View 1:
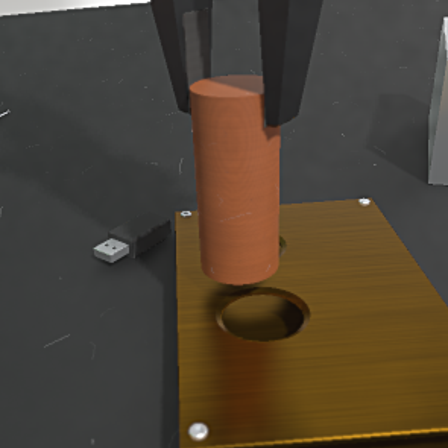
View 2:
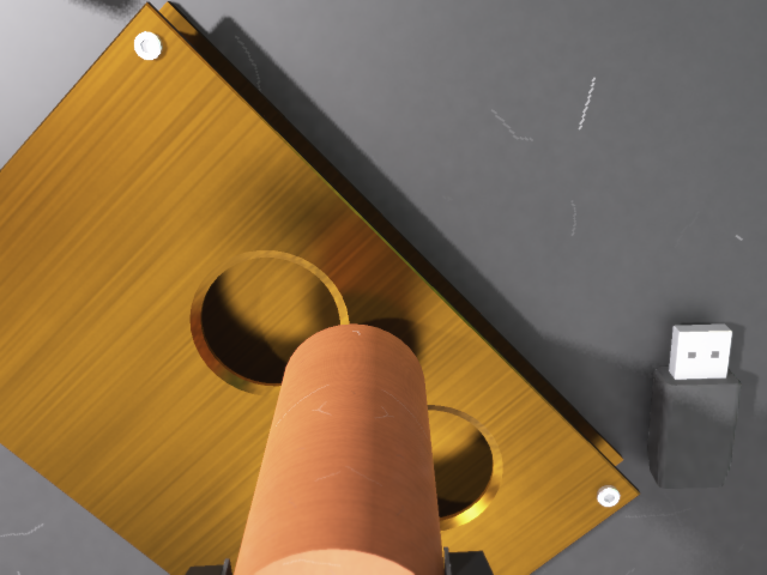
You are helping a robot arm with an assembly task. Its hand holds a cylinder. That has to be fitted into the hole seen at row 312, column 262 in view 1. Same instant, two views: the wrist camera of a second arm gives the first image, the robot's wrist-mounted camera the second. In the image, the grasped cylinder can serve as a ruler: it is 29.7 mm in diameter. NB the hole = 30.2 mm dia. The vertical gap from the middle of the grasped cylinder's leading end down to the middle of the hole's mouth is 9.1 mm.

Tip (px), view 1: x=239, y=264
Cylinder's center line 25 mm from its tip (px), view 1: x=238, y=204
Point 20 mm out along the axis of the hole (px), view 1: x=262, y=265
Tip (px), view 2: x=354, y=389
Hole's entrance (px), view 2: x=269, y=326
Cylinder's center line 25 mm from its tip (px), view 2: x=349, y=456
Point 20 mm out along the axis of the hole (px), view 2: x=254, y=367
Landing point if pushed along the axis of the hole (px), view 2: x=356, y=369
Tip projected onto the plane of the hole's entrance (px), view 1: x=240, y=283
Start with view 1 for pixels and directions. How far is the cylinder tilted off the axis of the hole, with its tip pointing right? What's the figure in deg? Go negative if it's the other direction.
0
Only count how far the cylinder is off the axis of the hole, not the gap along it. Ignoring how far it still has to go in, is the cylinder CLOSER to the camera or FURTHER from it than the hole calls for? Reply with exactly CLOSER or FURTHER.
FURTHER
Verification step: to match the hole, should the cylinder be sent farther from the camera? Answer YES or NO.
NO
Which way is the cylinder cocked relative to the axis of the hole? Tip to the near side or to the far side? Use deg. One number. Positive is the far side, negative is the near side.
-1
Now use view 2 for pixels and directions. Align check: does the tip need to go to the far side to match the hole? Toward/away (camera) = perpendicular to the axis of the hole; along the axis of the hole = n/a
No
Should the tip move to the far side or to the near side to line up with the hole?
Near side
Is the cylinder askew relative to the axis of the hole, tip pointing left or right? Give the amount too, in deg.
1° left
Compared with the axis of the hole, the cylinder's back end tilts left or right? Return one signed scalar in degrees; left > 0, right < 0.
-1
